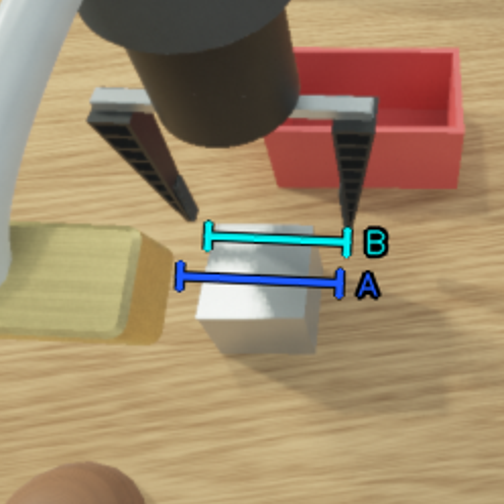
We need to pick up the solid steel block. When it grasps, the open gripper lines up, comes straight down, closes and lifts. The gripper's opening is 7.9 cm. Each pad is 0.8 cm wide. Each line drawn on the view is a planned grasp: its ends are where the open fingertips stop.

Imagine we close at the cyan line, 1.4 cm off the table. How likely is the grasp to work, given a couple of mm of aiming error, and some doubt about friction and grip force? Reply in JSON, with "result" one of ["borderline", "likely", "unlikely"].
{"result": "unlikely"}
